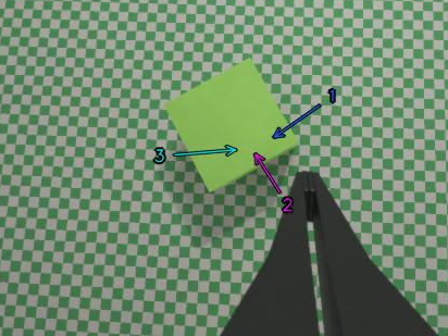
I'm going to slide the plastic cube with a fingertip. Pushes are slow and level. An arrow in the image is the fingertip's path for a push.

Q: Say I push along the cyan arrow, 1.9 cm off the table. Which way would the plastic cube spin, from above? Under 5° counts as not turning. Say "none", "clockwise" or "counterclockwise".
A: counterclockwise
